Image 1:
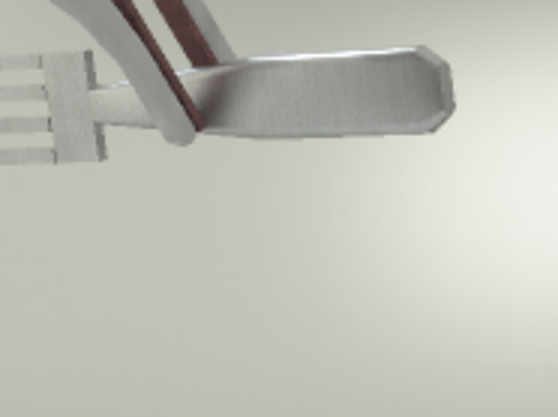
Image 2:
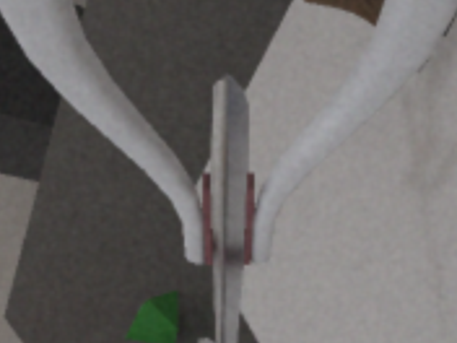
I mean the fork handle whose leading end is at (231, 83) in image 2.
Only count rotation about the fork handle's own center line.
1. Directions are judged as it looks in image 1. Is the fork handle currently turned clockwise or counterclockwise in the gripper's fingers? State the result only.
clockwise

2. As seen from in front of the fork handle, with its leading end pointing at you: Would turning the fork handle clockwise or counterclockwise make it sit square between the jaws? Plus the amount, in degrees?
counterclockwise, 31°

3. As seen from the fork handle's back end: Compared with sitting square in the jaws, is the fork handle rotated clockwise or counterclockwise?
counterclockwise
